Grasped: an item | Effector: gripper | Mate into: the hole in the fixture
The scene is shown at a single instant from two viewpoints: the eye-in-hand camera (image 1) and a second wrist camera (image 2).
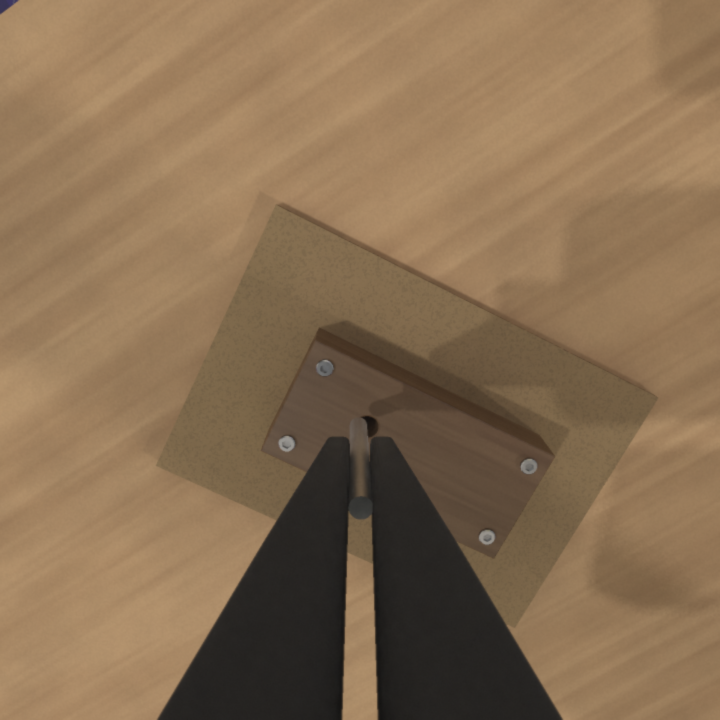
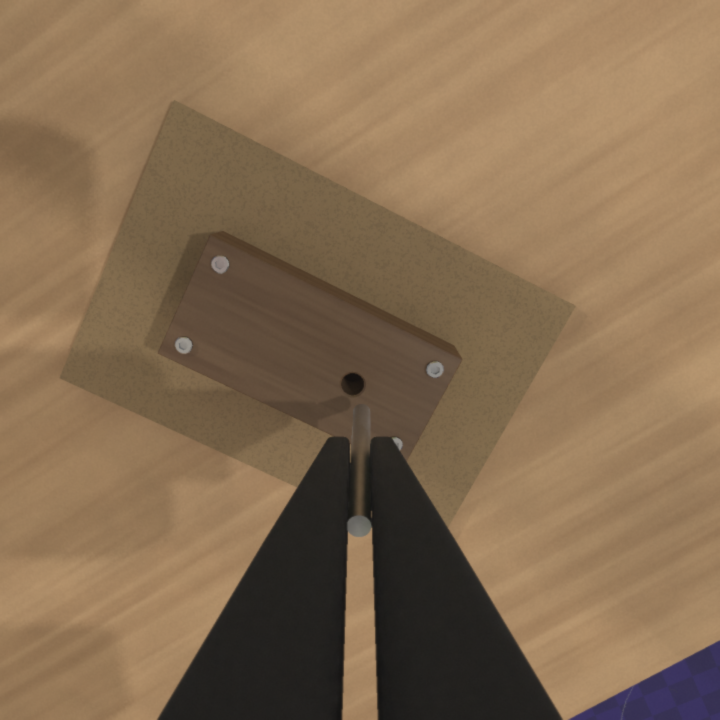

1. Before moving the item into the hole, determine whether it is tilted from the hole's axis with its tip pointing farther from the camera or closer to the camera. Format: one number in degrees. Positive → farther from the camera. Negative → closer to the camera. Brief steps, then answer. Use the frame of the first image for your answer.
If it were straight, the item would be seen about 19° from end-on
It's seen about 15° from end-on
Its tail end leans 19 - 15 = 4° closer to the camera, so its tip points farther from the camera
Answer: 4

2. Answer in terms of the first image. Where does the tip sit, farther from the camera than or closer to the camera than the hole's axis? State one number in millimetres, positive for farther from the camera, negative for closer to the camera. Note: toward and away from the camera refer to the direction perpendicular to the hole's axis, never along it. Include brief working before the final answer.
The first image: tip at (358, 425), hole at (367, 427)
The second image: tip at (361, 411), hole at (352, 384)
Let g be the gap along the axis, d the offset away from the first image's camera, and s the offset to the right in the first image
s ≈ -2.3 mm
In the first image it looks -0.5 mm out along the axis: 0.33 g + 0.94 d + 0.02 s = -0.5
In the second image it looks 6.8 mm out along the axis: 0.27 g - 0.96 d + 0.05 s = 6.8
Solving: g = 10.6 mm, d = -4.2 mm
Answer: -4.2

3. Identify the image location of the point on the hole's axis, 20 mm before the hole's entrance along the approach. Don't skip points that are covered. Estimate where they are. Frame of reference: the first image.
(368, 454)

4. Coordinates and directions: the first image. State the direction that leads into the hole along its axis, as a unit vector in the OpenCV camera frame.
[0.00, -0.23, 0.97]

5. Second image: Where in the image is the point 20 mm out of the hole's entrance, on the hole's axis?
(351, 407)

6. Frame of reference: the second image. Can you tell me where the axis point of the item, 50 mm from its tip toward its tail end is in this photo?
(359, 512)

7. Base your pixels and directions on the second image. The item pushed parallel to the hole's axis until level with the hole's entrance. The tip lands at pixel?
(361, 399)

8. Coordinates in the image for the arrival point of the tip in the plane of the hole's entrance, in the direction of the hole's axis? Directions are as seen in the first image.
(358, 412)

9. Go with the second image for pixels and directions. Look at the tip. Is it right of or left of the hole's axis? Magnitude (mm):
right, 2.4 mm

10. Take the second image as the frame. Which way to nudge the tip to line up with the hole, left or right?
left

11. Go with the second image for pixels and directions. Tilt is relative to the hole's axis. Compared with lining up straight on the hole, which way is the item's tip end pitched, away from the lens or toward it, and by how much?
Toward the lens, 4°

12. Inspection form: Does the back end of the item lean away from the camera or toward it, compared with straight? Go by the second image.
The back end leans 4° away from the camera.
